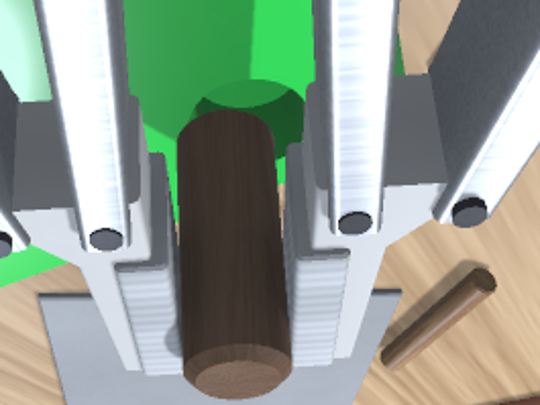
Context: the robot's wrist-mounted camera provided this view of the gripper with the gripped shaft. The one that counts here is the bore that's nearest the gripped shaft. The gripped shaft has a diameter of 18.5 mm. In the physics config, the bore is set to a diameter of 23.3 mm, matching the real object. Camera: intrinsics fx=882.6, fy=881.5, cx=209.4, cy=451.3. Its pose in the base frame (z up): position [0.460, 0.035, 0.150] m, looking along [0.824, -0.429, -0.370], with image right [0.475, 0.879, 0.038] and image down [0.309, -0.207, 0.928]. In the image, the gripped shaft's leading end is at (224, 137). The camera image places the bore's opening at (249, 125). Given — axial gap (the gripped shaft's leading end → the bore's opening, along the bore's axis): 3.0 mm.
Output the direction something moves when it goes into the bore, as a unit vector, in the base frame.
[0.00, 0.00, -1.00]
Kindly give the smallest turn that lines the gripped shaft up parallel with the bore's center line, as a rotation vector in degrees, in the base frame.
[0, 0, 0]
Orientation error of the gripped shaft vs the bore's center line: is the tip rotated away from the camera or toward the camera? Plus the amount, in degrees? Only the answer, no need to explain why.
0°
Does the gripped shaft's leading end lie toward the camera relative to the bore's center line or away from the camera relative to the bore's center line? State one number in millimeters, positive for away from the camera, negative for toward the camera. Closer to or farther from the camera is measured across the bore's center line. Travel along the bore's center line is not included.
-1
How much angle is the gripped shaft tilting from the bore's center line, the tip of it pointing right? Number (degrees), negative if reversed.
0
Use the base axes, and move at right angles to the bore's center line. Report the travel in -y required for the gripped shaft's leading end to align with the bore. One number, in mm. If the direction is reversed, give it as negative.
-4
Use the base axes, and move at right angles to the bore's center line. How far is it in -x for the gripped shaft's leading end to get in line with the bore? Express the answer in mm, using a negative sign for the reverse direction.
-3
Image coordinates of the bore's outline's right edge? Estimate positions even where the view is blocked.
(310, 120)
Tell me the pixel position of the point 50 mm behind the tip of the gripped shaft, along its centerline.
(238, 374)
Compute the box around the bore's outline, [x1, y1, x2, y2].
[188, 79, 310, 166]
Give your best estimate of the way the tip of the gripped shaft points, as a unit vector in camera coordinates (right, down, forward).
[-0.04, -0.93, 0.37]
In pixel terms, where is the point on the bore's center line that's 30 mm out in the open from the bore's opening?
(258, 258)
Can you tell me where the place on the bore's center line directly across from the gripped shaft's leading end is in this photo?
(250, 138)
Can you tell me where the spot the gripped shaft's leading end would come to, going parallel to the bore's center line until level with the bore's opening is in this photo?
(224, 124)
